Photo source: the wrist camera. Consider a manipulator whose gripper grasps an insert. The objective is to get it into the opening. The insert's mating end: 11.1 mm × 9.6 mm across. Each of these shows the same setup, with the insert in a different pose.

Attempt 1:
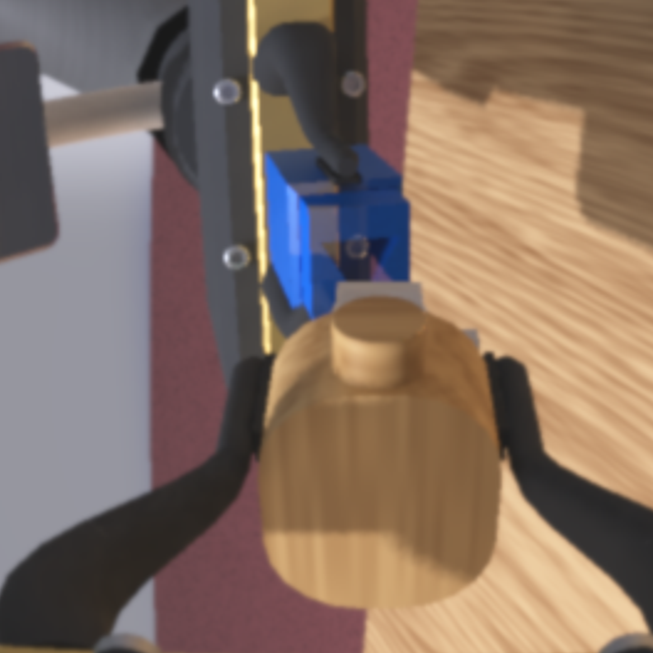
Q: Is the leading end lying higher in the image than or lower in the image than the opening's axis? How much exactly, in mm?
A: lower, 2 mm

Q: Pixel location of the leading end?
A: (379, 301)

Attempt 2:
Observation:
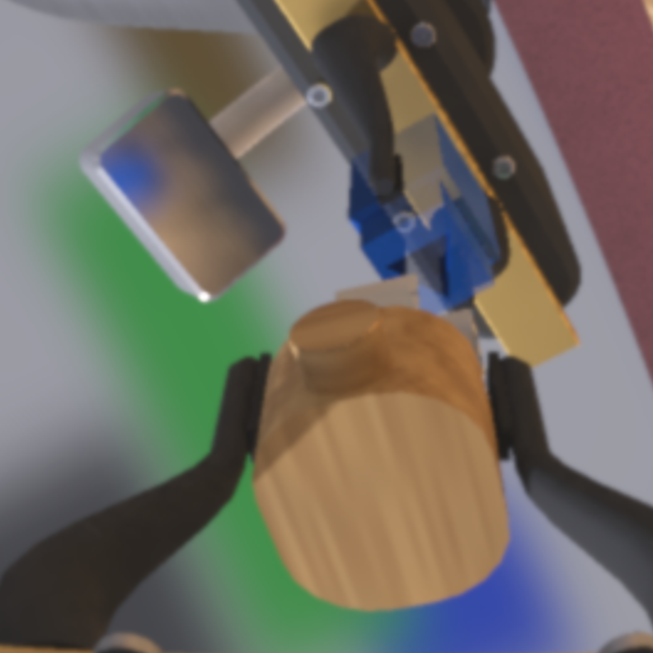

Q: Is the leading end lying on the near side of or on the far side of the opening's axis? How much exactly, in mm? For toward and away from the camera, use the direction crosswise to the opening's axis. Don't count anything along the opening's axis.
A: near side, 6 mm

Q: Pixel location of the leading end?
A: (382, 301)

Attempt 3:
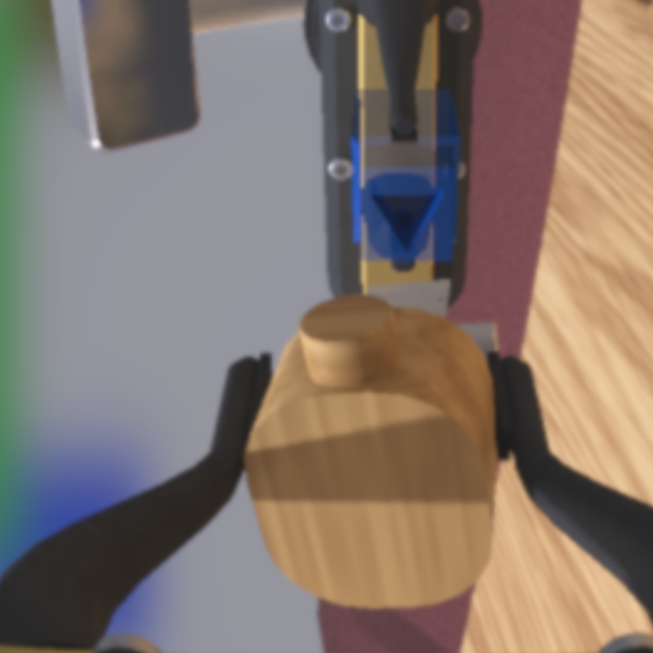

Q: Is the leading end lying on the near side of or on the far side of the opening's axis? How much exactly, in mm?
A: 0 mm

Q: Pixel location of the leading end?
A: (412, 302)

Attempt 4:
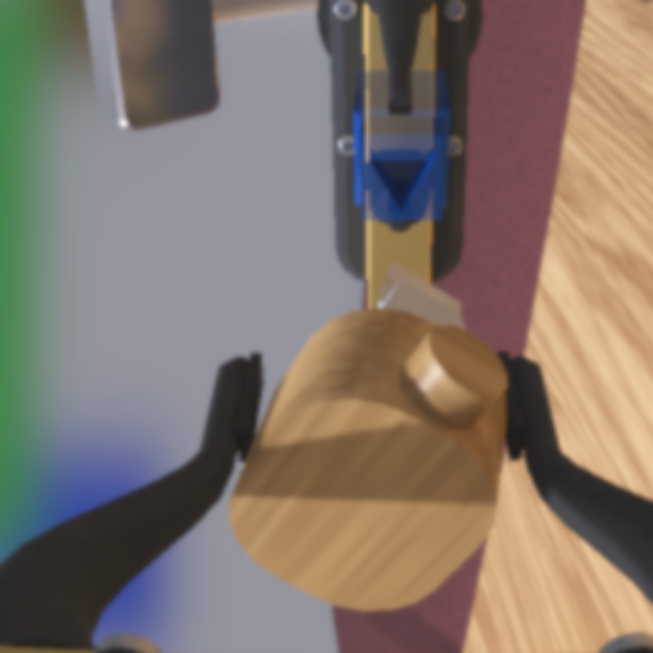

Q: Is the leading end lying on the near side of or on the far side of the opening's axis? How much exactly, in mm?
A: near side, 4 mm

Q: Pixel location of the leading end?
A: (414, 297)
